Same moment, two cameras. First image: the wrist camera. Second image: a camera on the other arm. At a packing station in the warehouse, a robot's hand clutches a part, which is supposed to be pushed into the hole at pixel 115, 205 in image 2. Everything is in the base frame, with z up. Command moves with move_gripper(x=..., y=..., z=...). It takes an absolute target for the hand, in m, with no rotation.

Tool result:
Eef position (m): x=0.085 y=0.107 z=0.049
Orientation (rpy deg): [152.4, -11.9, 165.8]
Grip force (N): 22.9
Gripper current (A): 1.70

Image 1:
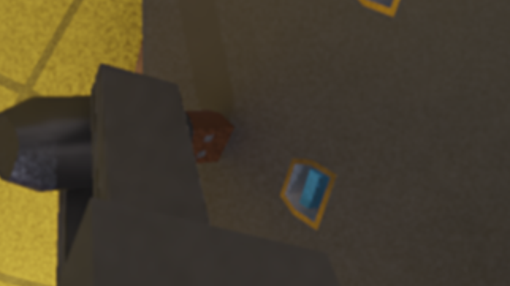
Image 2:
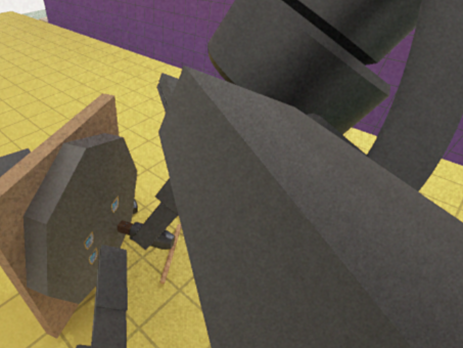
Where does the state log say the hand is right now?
x=0.085 y=0.107 z=0.049
